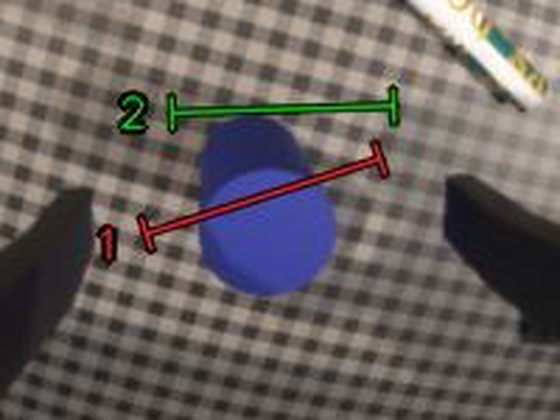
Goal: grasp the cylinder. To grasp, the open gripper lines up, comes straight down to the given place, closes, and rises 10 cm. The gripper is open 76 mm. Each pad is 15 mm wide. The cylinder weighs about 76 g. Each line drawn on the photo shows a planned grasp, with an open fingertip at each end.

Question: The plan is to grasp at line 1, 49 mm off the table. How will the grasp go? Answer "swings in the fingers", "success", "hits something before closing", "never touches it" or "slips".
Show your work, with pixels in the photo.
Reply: Open fingertips: (146, 234) and (379, 159)
Way in: clear.
The fingers overlap it by 26 mm from their tips.
Width at the pads: 37 mm
Once gripped, the pads press on it head-on.
Weight: about 76 g
Center of mass: (258, 194), 2 mm horizontally from the middle of where it's gripped
The pads can hold that.
Answer: success
